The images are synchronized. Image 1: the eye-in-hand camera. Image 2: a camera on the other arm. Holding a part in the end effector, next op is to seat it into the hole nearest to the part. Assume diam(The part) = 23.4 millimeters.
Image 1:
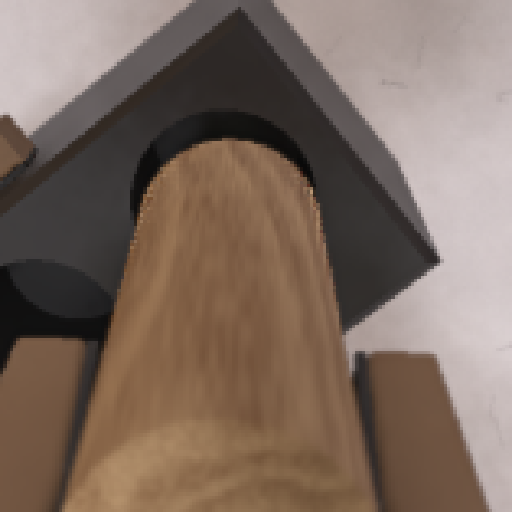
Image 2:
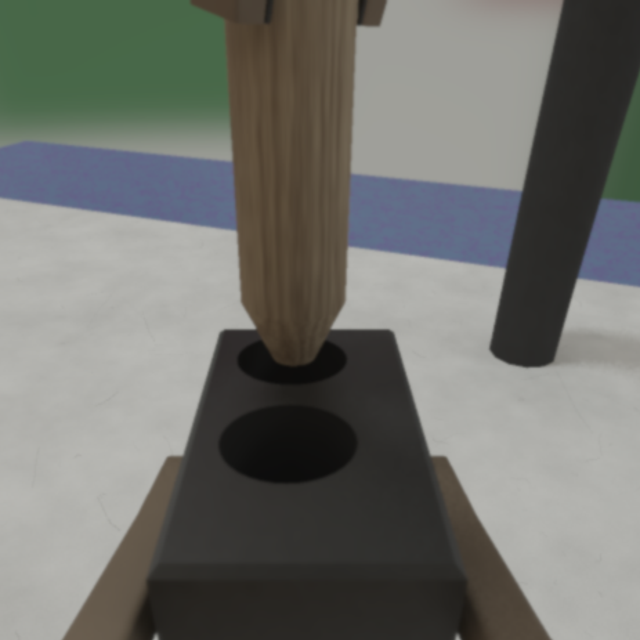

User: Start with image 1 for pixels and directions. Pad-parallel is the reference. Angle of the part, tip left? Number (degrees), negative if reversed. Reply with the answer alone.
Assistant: 0
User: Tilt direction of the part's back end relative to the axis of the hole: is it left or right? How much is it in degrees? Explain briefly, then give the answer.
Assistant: Tip at (230, 200)
50 mm back along its center line: (226, 326)
If it were straight, that would be at (225, 325)
The difference has a component of 1.2 px right
At about 9.62 px/mm, that's 1.2 / 9.62 = 0.1 mm
Its back end leans asin(0.1 / 50) = 0° that way
Final answer: 0°
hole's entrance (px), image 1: (223, 202)
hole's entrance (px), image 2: (292, 358)
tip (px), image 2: (294, 355)
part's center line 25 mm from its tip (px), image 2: (292, 250)
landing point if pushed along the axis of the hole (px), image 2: (294, 356)
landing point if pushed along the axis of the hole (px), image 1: (230, 200)
